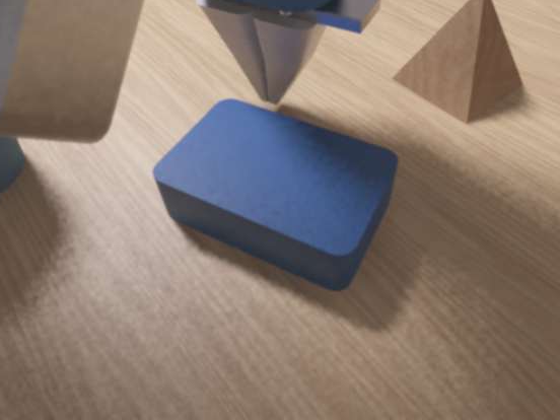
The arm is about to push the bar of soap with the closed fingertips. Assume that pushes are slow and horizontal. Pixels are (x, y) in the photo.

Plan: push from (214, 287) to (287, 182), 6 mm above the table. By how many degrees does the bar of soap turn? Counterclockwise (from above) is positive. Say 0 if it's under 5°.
0
